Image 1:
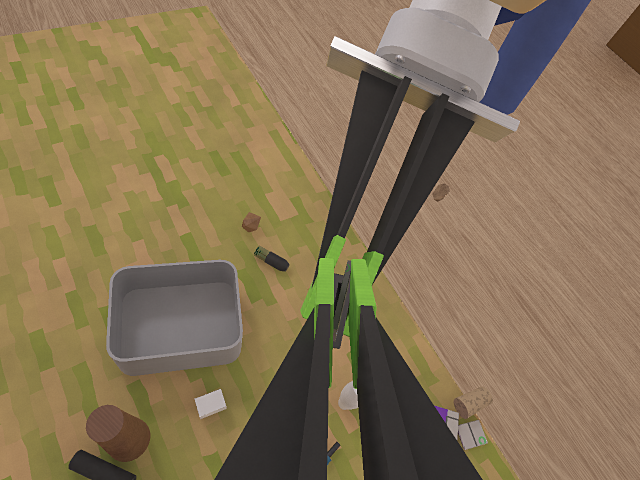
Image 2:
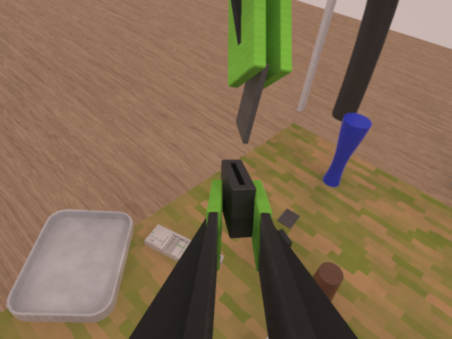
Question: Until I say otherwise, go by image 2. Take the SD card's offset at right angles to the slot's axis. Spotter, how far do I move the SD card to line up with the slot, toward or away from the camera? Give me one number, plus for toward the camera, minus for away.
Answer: +2.1 mm
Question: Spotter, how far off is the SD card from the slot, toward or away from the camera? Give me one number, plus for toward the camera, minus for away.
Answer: -2.1 mm
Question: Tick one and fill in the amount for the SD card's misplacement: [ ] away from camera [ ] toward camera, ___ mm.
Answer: Away from camera, 2.1 mm
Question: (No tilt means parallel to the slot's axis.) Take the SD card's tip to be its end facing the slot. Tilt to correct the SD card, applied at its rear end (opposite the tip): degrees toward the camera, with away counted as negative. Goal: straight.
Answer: -4°
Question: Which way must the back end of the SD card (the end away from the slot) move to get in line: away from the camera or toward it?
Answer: Away from the camera
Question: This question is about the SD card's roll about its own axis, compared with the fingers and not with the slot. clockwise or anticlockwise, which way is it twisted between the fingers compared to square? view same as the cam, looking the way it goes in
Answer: clockwise
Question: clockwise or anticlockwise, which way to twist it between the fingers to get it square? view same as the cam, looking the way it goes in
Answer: anticlockwise
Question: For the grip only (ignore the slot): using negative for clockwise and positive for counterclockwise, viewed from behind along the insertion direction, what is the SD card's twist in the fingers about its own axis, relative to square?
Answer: -12°
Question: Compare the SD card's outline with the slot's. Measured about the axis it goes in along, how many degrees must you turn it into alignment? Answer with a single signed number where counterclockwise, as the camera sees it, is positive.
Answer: +3 degrees
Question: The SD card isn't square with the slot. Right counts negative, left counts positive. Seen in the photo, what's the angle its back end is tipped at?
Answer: -10°
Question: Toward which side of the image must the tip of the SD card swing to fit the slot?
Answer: Right
